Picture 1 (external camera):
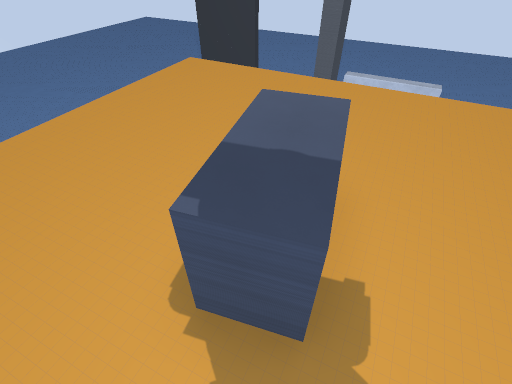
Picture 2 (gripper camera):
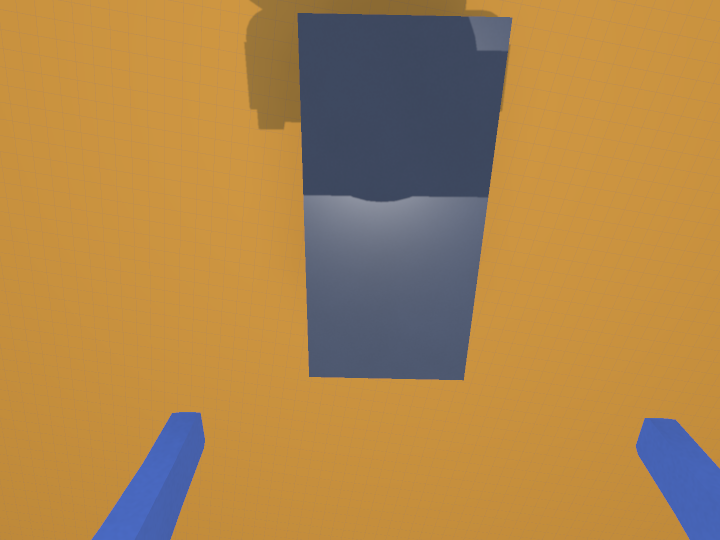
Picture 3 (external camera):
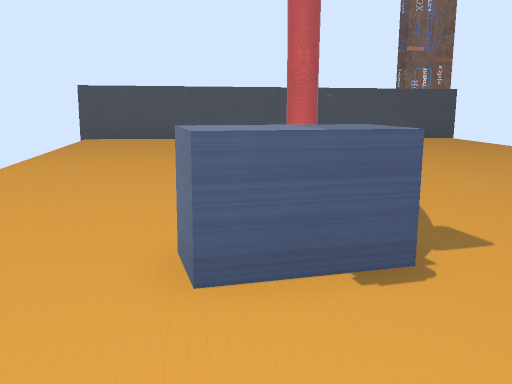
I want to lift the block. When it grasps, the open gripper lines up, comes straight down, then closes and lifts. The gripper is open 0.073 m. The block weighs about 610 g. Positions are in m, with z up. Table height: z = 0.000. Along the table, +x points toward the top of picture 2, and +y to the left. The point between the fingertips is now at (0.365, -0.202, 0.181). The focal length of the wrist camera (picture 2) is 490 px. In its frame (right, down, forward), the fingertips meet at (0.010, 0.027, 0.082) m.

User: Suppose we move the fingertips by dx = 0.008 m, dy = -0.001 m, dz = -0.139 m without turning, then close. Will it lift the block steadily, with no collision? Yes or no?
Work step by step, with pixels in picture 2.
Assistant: Open fingertips: (302, 174) and (477, 175)
Their height above the table: 0.042 m
Way in: clear.
The fingers overlap it by 0.039 m from their tips.
Width at the pads: 0.063 m
Once gripped, the pads press on it head-on.
Weight: about 610 g
Center of mass: (389, 193), 0.008 m horizontally from the middle of where it's gripped
The pads can hold that.
Answer: Yes

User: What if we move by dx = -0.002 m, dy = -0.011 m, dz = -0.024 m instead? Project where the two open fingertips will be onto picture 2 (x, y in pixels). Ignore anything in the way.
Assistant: (289, 351) and (630, 356)

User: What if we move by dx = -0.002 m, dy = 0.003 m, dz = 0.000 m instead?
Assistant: (184, 433) and (617, 439)

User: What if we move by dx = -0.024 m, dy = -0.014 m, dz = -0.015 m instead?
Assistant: (305, 462) and (646, 467)

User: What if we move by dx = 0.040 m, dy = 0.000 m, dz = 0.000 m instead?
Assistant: (161, 196) and (713, 201)
